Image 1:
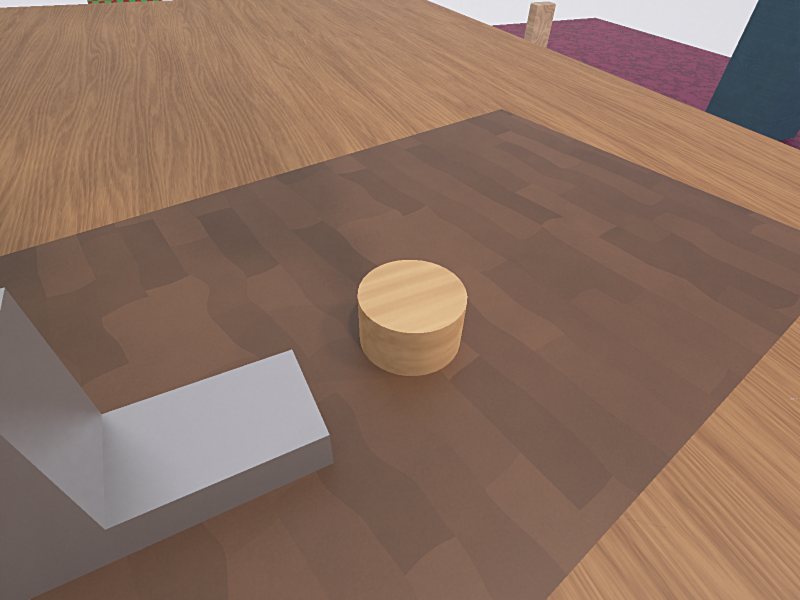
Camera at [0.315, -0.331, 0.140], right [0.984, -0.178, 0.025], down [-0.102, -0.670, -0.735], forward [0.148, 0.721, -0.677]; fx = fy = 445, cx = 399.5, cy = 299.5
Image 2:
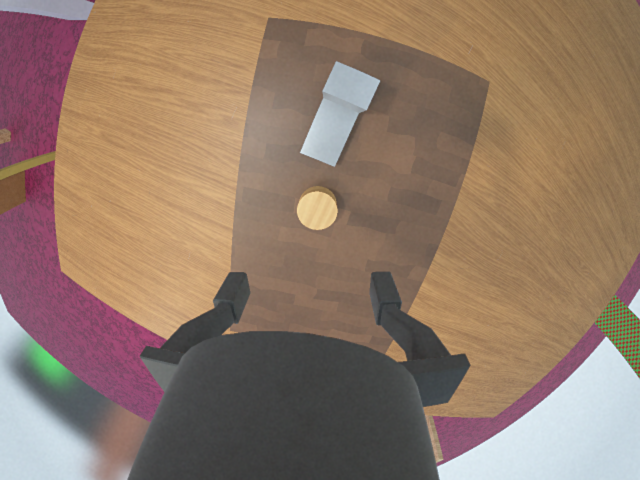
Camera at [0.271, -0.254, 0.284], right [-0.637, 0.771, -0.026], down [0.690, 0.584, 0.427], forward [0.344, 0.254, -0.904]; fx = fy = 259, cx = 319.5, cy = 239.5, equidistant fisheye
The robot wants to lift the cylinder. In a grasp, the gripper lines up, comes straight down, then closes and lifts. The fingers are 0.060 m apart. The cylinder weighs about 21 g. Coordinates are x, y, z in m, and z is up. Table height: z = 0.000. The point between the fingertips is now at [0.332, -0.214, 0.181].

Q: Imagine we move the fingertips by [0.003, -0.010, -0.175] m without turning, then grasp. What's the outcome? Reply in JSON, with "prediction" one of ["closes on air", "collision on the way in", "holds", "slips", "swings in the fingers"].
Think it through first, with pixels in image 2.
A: Open fingertips: [283, 188] and [337, 187]
Their height above the table: 0.005 m
Way in: clear.
The fingers overlap it by 0.019 m from their tips.
They meet a corner or a slope.
That's too steep for friction to hold.
Answer: {"prediction": "slips"}
